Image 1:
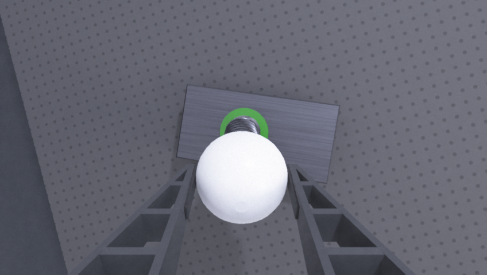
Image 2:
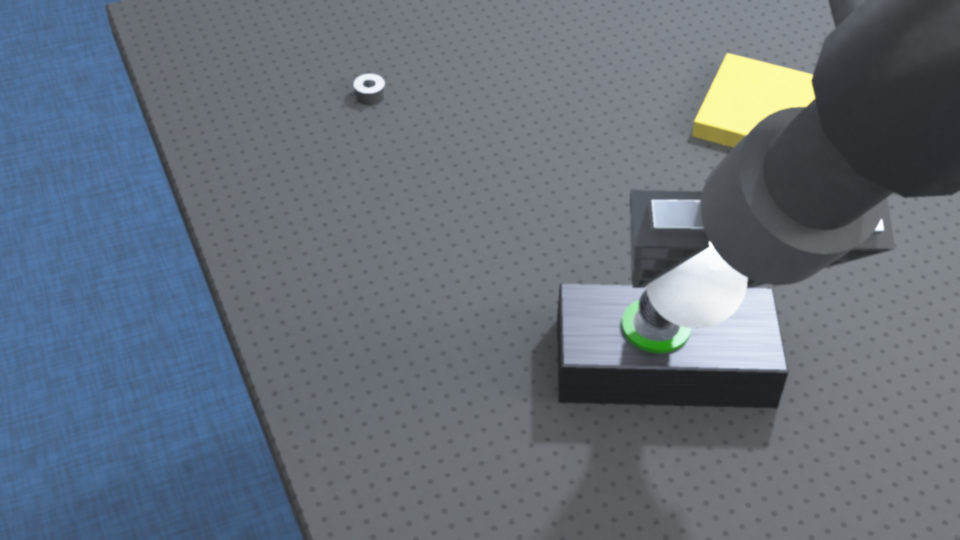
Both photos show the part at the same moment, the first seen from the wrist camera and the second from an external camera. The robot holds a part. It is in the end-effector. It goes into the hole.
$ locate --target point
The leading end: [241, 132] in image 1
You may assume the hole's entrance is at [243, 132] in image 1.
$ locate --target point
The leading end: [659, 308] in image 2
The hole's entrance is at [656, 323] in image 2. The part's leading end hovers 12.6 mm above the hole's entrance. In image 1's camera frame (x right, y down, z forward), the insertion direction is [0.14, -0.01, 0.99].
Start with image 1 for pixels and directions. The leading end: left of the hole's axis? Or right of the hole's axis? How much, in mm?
0 mm
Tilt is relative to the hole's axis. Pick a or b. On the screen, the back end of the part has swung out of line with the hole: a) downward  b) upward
a
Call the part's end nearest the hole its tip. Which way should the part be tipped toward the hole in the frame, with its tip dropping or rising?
dropping
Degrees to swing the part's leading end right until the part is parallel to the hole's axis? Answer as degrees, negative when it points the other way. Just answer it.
7
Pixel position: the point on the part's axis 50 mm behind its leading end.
[241, 169]
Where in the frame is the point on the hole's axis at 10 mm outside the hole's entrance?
[242, 132]
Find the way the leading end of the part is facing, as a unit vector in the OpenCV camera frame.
[0.00, -0.46, 0.89]
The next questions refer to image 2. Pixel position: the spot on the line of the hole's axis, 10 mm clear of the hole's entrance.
[658, 311]
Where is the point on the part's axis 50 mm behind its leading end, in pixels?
[690, 282]
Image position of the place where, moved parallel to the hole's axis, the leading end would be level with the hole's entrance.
[656, 323]
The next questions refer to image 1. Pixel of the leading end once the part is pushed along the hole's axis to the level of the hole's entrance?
[243, 132]
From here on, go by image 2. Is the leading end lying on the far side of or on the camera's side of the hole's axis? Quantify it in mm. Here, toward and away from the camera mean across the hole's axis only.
0 mm
